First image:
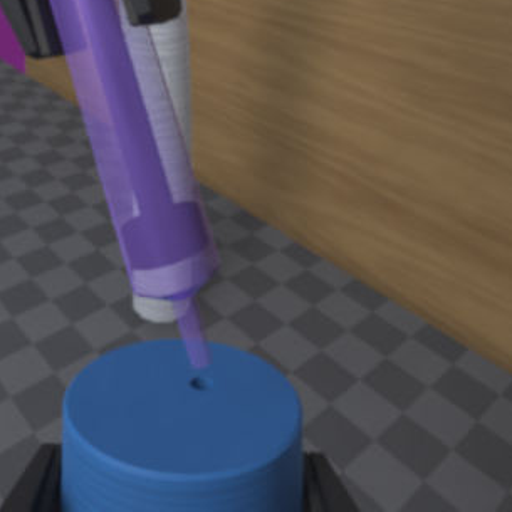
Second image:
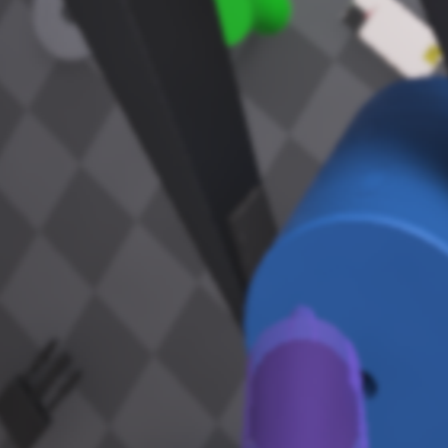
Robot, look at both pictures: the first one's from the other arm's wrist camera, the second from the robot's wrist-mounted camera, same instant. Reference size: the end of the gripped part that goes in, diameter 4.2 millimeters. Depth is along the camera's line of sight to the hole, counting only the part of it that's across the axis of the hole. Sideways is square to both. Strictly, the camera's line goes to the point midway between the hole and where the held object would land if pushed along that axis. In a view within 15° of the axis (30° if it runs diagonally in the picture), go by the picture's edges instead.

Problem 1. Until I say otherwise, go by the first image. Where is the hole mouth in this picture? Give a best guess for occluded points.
[202, 383]
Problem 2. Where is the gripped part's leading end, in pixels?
[202, 362]
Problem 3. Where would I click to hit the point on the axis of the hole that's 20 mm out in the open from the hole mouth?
[203, 272]
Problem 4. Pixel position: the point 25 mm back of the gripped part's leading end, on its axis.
[156, 206]
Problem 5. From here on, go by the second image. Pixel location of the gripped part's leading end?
[302, 318]
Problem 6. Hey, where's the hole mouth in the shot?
[362, 385]
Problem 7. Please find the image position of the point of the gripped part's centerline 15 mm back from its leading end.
[303, 380]
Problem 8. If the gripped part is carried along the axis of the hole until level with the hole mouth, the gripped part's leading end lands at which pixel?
[326, 271]
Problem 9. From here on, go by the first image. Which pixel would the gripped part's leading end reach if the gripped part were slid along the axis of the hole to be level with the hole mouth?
[201, 443]
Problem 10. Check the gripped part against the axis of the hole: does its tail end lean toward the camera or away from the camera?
away
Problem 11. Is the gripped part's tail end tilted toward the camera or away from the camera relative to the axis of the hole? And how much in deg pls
away, 2°
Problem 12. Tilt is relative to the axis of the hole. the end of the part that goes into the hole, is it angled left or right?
right
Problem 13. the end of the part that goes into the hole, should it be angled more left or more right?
left
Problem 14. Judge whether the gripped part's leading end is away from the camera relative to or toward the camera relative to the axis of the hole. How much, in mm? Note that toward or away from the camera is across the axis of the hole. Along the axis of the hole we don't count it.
toward, 17 mm
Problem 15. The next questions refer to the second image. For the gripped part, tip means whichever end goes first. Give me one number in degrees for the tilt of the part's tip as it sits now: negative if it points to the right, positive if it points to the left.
+15°
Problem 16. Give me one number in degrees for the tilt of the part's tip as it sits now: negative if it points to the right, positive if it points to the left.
+15°
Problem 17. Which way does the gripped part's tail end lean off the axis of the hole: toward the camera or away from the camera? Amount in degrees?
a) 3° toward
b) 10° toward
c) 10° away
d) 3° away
b
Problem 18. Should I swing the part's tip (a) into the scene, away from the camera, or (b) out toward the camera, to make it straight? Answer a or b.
b
